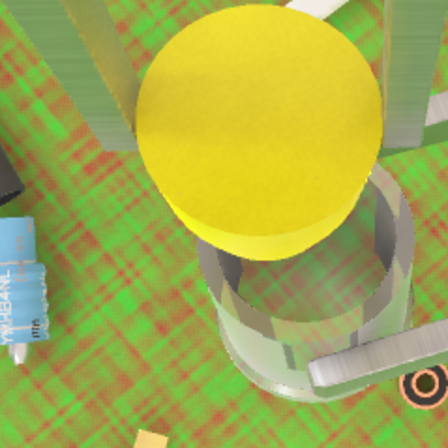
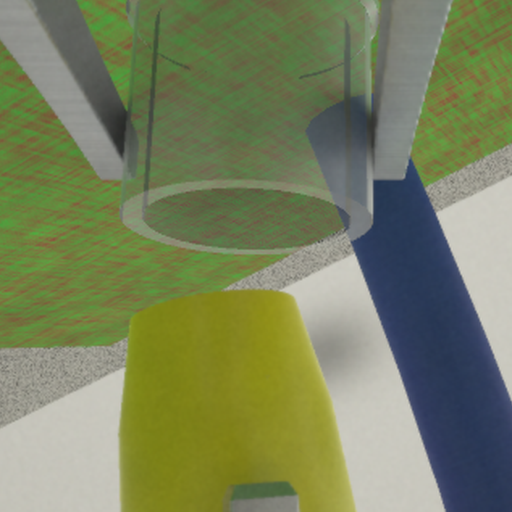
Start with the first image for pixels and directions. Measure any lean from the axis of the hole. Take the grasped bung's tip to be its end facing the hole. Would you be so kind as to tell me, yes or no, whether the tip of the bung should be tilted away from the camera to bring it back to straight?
No

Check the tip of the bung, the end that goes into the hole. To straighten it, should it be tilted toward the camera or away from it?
Toward the camera

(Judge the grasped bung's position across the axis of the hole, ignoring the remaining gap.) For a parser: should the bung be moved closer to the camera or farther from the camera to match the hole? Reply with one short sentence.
It should be moved closer to the camera.

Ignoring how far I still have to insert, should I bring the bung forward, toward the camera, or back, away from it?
I should bring it forward.

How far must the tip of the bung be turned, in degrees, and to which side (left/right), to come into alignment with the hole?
2 degrees, right

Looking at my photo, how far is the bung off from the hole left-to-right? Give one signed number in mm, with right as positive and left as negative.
-5.7 mm

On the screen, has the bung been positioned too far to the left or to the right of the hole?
It has been positioned too far to the left.
